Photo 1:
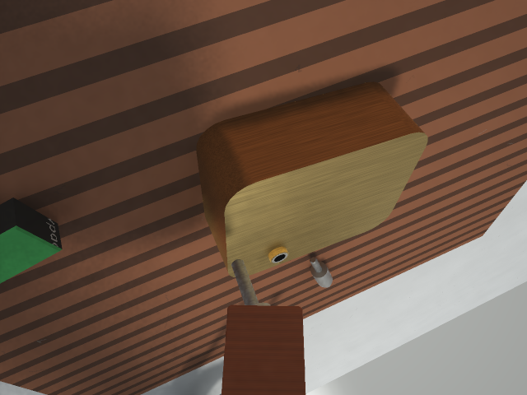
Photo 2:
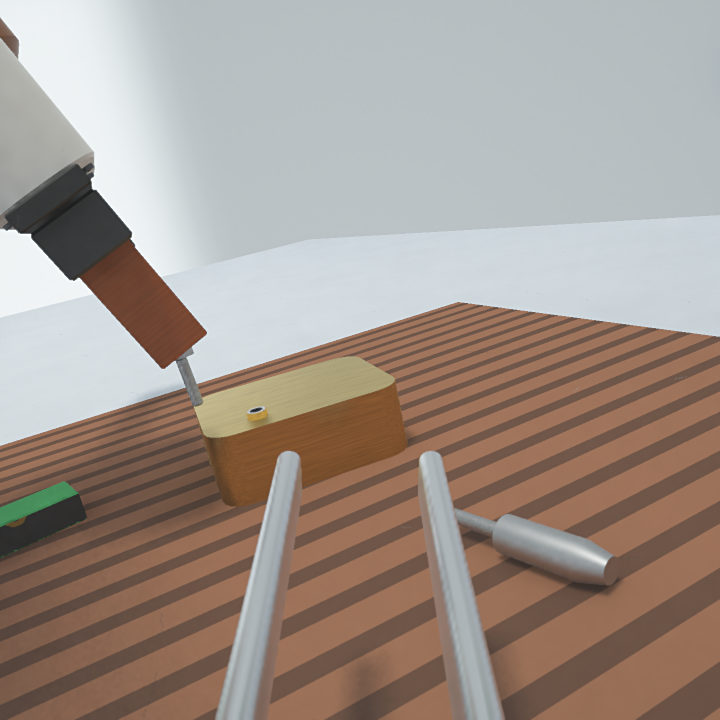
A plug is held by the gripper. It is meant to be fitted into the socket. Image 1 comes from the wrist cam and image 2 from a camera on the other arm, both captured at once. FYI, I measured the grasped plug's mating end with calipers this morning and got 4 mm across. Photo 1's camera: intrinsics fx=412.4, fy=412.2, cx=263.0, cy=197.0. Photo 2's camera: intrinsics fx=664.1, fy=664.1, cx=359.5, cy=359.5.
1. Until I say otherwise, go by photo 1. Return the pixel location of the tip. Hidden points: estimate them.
[236, 261]
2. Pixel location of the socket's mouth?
[279, 257]
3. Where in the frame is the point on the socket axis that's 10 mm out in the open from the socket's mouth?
[291, 281]
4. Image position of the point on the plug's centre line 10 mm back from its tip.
[246, 288]
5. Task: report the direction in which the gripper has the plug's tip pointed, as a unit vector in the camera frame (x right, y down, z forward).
[-0.32, -0.70, 0.63]
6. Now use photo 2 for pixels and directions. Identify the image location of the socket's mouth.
[256, 410]
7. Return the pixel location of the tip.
[198, 405]
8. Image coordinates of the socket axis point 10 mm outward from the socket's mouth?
[249, 382]
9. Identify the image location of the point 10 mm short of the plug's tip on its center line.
[188, 379]
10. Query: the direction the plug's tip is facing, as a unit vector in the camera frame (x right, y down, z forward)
[0.31, 0.93, 0.18]
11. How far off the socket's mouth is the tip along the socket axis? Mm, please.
3.1 mm
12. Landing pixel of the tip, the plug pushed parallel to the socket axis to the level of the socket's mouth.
[200, 413]
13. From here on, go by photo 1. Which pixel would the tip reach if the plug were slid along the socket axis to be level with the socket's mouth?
[233, 253]
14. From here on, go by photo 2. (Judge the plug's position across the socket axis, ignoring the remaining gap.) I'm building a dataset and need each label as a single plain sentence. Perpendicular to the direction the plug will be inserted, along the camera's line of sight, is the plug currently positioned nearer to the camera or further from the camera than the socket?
It is positioned further from the camera.
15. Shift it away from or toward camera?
Toward
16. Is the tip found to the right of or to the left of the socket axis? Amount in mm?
18.5 mm left
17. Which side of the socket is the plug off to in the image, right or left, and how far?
Left, 18.5 mm
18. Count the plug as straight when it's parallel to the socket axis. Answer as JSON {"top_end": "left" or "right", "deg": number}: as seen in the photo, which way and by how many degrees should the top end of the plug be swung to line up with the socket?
{"top_end": "right", "deg": 5}
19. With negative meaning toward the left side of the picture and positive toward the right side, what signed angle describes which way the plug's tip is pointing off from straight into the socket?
+5°
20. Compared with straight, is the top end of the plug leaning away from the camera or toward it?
Away
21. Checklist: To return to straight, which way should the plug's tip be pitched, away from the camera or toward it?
The tip should be pitched 6° away from the camera.
